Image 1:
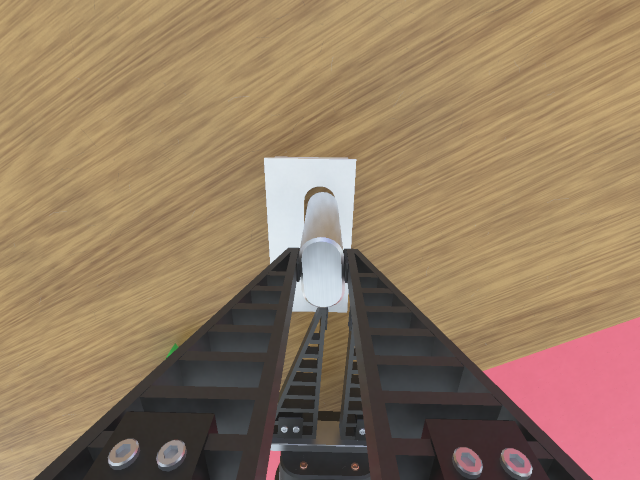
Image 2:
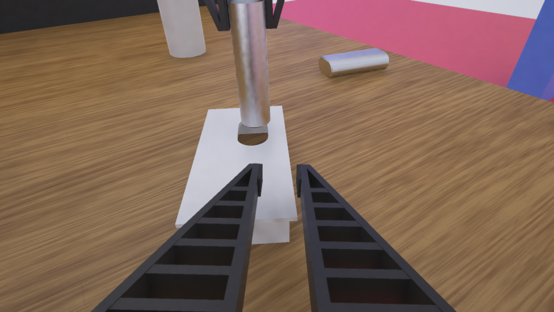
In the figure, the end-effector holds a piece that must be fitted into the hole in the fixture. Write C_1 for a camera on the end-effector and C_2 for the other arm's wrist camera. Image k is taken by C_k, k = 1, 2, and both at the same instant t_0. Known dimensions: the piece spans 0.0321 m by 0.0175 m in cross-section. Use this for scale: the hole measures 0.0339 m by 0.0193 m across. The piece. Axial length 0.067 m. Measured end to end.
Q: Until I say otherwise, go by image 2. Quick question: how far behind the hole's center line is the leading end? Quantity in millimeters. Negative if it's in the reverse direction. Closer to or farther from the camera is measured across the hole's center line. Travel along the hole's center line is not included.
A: 0.4
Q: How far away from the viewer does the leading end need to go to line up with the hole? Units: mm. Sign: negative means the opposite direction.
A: -0.4
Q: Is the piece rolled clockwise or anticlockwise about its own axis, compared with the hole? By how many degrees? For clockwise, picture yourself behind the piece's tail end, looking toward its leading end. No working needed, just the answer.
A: Anticlockwise, 4°
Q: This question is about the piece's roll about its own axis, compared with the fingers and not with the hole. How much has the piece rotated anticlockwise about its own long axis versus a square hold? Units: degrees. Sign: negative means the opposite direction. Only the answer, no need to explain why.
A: 4
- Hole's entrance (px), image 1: (319, 213)
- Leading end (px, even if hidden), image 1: (323, 218)
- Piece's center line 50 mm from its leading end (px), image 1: (322, 256)
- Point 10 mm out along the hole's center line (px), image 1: (319, 218)
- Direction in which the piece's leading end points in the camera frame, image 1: [0.02, -0.41, 0.91]
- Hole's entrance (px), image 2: (252, 130)
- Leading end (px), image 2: (255, 115)
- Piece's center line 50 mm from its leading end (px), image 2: (248, 30)
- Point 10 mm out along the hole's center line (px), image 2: (251, 116)
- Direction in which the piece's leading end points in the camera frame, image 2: [0.03, 0.81, 0.59]
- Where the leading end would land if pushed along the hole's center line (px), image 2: (256, 130)
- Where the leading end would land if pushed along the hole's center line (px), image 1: (323, 212)
